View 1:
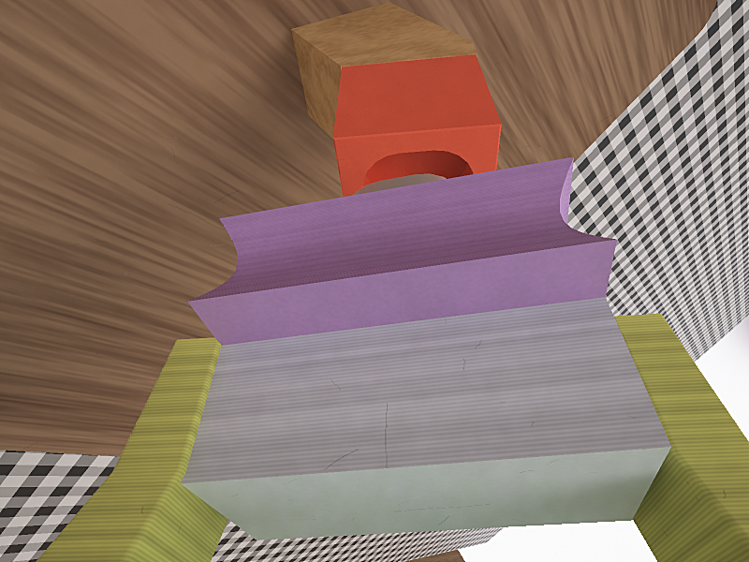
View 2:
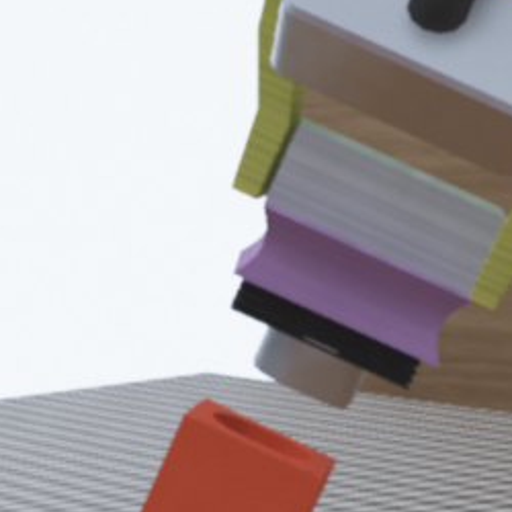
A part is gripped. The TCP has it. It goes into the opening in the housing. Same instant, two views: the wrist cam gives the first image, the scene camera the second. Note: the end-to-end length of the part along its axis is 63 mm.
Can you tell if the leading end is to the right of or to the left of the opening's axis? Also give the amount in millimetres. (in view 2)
right, 3.4 mm
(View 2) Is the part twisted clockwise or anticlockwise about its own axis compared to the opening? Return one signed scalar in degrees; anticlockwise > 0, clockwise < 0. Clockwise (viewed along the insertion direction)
7
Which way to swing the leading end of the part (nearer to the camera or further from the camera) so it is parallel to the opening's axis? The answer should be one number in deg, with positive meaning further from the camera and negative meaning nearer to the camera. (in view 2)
0
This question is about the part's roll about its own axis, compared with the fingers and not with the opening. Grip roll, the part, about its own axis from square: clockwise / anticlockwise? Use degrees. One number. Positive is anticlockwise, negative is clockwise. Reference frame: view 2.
7
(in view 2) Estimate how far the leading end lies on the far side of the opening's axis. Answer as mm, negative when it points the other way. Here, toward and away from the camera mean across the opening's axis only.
-6.2
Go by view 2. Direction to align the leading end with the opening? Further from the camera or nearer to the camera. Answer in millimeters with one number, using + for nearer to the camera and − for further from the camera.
-6.2
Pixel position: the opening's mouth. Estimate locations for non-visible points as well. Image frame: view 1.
[417, 187]
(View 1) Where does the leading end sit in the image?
[405, 213]
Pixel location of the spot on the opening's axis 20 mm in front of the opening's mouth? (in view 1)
[423, 237]
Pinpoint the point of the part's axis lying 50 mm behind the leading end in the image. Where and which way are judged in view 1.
[415, 413]
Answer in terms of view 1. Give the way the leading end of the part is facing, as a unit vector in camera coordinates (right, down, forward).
[0.01, -0.72, 0.69]
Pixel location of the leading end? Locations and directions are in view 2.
[300, 385]
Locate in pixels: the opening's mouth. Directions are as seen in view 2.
[262, 436]
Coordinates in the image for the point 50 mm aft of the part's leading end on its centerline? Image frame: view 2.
[380, 213]
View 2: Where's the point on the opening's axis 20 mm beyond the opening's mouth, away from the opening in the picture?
[293, 369]
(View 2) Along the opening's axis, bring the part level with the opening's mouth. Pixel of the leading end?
[272, 445]
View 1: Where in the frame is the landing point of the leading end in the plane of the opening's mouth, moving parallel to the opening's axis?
[402, 169]
